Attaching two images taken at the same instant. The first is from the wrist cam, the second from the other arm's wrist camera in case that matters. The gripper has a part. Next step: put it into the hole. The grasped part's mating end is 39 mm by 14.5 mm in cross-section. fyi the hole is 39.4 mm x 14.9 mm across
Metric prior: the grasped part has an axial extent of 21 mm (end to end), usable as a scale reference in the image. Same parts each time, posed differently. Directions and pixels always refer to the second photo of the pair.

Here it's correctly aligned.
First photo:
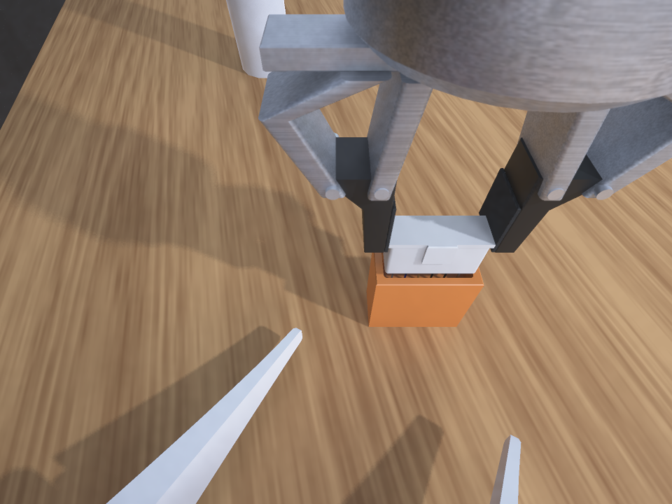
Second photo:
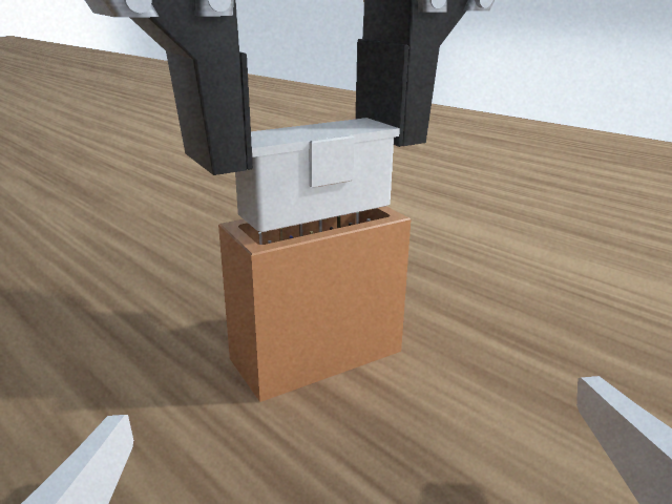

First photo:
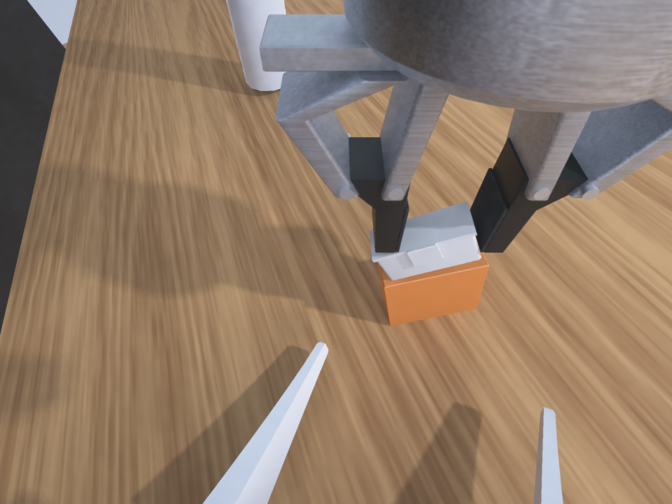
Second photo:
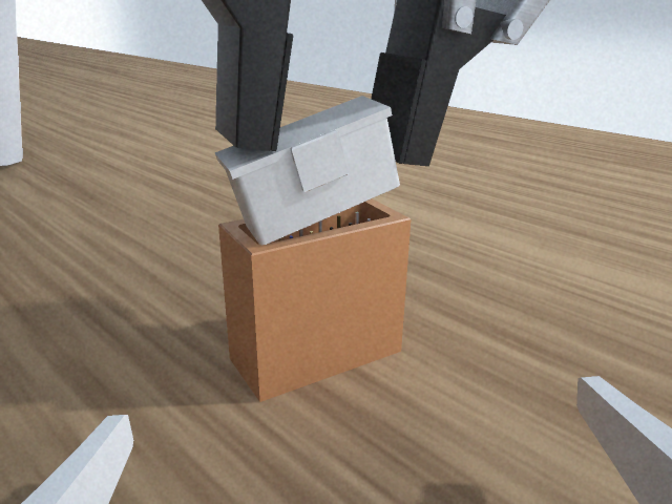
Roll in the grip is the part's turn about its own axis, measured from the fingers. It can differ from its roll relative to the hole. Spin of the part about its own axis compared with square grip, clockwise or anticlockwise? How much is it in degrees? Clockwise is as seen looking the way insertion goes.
anticlockwise, 1 degree
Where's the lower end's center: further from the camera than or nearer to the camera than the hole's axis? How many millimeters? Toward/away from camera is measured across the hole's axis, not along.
nearer, 3.5 mm
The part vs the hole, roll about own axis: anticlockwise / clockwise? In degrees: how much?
clockwise, 7 degrees
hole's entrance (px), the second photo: (315, 220)
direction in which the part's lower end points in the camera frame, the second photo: [0.24, 0.82, 0.52]

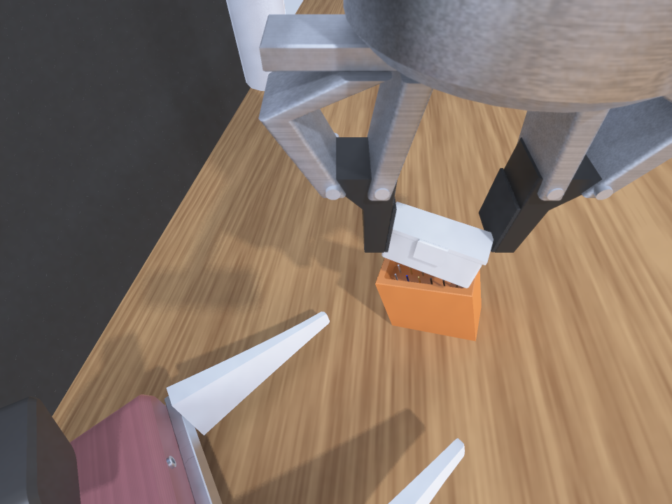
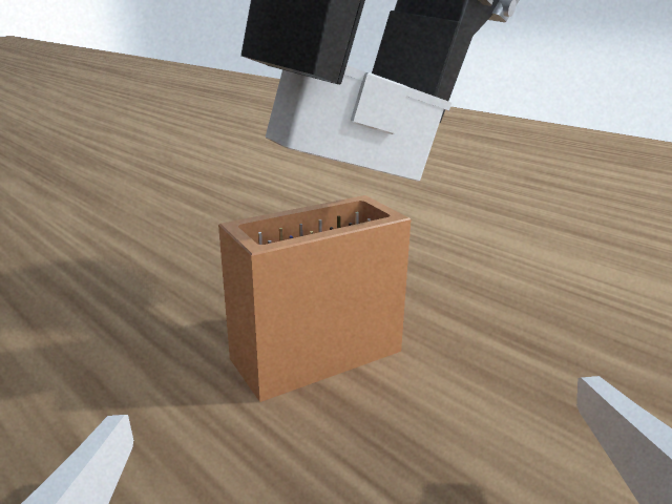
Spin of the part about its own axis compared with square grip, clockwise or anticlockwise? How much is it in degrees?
clockwise, 26 degrees
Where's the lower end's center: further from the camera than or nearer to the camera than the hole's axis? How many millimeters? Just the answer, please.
nearer, 3.0 mm
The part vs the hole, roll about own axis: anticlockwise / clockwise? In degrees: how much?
clockwise, 4 degrees
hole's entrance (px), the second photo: (315, 220)
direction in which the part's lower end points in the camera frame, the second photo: [-0.28, 0.93, 0.24]

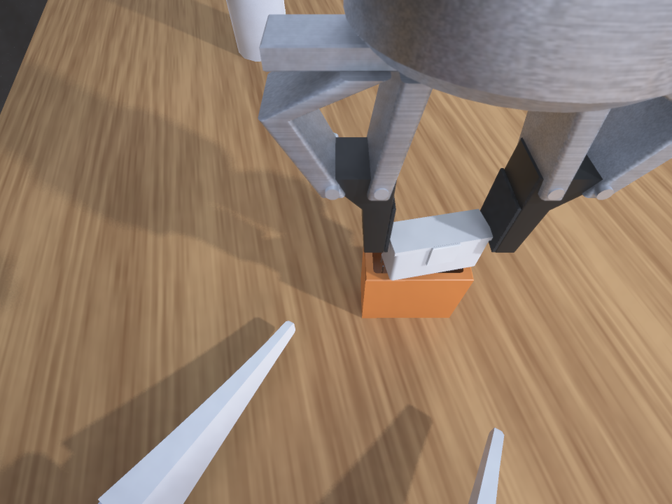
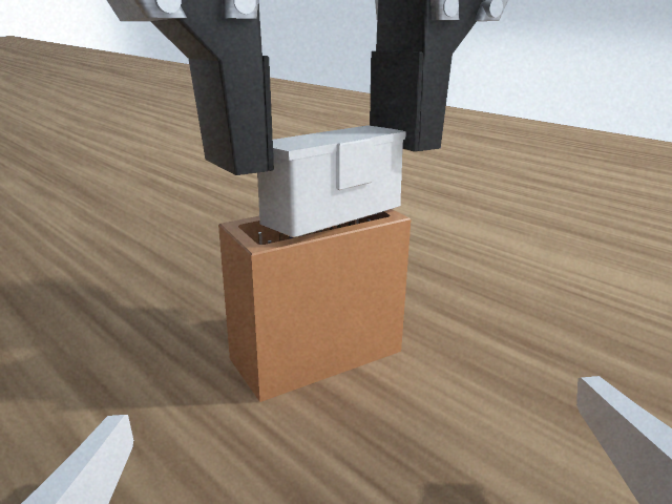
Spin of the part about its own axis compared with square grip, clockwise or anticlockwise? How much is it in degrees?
anticlockwise, 11 degrees
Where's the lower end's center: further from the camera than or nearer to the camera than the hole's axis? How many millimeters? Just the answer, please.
further, 0.9 mm
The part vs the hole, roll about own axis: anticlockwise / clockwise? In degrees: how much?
anticlockwise, 12 degrees
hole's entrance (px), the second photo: (315, 220)
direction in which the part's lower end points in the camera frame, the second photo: [0.01, 0.93, 0.36]

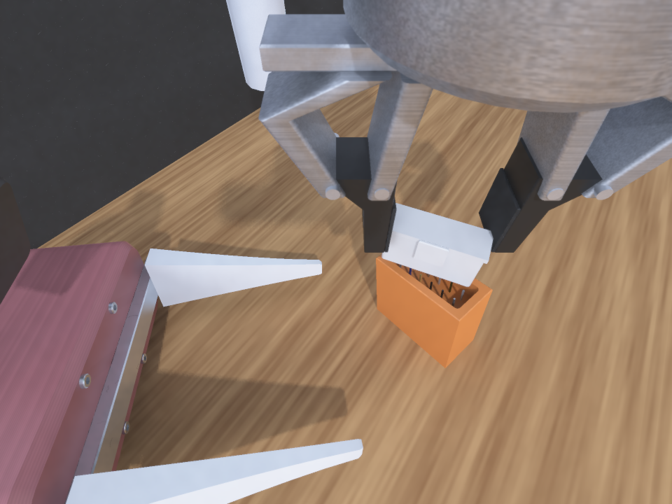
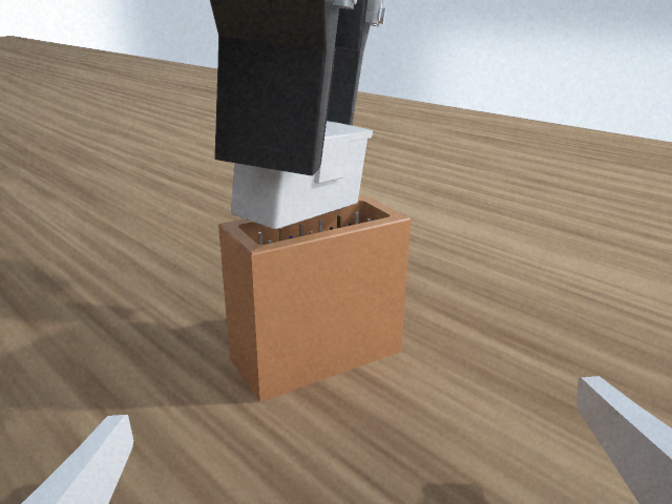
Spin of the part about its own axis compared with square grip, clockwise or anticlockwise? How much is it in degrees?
clockwise, 23 degrees
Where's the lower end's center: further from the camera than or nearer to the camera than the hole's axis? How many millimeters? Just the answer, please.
0.0 mm
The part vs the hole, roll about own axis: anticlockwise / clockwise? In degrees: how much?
anticlockwise, 27 degrees
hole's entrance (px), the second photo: (315, 220)
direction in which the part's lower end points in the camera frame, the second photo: [-0.13, 0.93, 0.35]
